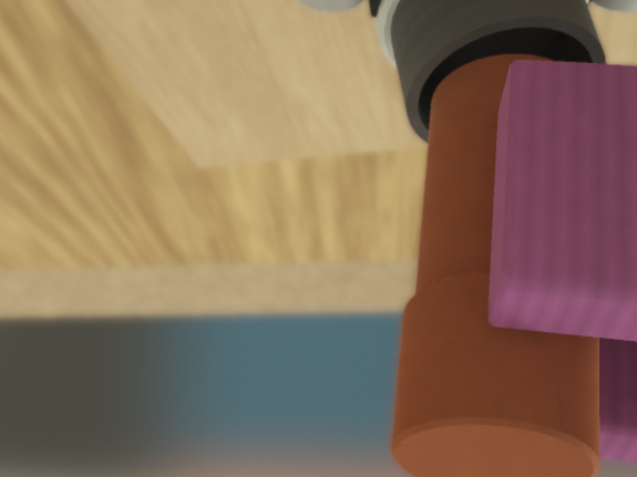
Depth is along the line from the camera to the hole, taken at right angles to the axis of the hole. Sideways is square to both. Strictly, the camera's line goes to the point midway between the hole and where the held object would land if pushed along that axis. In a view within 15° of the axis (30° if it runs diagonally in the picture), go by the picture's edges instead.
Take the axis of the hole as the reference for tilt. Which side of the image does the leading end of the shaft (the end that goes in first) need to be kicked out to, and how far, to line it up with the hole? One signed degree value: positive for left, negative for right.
13°
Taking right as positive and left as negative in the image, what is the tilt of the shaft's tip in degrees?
13°
